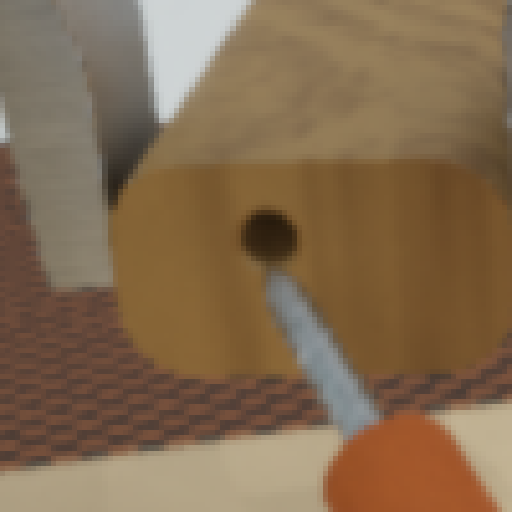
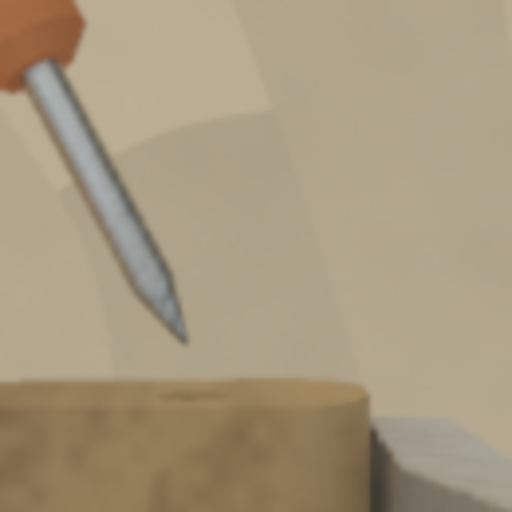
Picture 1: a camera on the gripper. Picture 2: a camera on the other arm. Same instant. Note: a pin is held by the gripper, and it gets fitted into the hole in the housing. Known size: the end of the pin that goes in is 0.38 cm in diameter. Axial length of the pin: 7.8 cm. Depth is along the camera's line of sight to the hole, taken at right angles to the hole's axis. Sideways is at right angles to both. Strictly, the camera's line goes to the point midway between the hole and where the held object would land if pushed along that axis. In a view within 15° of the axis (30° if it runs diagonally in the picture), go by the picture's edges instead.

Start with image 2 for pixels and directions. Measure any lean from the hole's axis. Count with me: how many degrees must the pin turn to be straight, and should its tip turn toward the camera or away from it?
15 degrees, away from the camera.
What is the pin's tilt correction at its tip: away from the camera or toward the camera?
The tip needs 15° away from the camera.
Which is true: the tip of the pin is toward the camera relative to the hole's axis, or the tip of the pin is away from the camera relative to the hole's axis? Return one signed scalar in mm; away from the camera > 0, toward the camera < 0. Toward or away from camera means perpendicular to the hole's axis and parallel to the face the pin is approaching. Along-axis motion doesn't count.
0.0
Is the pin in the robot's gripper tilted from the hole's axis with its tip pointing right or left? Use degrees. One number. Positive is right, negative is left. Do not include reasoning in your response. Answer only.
27
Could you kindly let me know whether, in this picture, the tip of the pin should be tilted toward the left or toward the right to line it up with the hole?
The tip should be tilted toward the left.
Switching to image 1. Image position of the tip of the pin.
[265, 261]
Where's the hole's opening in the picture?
[268, 240]
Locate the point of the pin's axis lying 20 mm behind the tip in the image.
[349, 403]
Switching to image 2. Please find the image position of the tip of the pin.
[186, 344]
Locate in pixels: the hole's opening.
[193, 396]
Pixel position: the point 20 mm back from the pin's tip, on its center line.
[74, 136]
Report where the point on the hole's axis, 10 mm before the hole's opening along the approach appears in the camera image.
[192, 275]
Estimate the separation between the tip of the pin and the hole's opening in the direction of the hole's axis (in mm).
4.3
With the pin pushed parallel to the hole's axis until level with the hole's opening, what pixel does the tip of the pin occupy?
[186, 396]
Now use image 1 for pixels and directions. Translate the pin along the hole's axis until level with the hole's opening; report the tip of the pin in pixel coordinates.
[274, 241]
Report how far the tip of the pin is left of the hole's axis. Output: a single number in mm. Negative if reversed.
-0.5
